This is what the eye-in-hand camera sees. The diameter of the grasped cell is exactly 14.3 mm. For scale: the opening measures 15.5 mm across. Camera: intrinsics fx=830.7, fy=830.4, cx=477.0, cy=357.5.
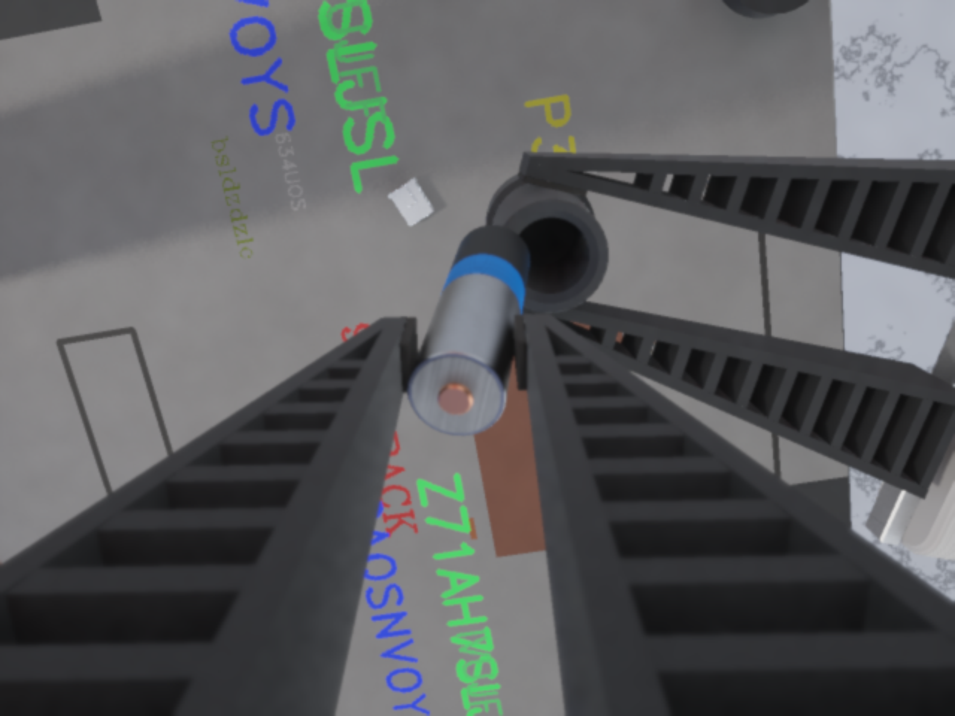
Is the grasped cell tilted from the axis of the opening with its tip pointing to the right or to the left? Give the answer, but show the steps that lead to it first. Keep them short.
Tip at [493, 258]
50 mm back along its center line: [455, 396]
If it were straight, that would be at [497, 333]
The difference has a component of 41.7 px to the left
At about 7.14 px/mm, that's 41.7 / 7.14 = 5.8 mm
Its tail end leans asin(5.8 / 50) = 7° that way, so its tip points to the right
Answer: Right
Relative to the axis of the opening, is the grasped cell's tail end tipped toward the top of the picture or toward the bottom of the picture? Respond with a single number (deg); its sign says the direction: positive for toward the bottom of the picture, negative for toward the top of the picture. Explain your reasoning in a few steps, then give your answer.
Tip at [493, 258]
50 mm back along its center line: [455, 396]
If it were straight, that would be at [497, 333]
The difference has a component of 66.6 px toward the bottom of the picture
At about 6.75 px/mm, that's 66.6 / 6.75 = 9.9 mm
Its tail end leans asin(9.9 / 50) = 11° that way, so its tip points toward the top of the picture
Answer: 11
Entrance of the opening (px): [551, 257]
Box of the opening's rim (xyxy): [512, 218, 590, 295]
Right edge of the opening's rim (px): [590, 257]
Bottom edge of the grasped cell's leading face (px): [494, 292]
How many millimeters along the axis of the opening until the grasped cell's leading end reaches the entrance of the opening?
Unclear when looking along the axis: about 0 to 10 mm. A side view would help.
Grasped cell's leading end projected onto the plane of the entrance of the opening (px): [493, 256]
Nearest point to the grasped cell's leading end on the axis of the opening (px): [552, 260]
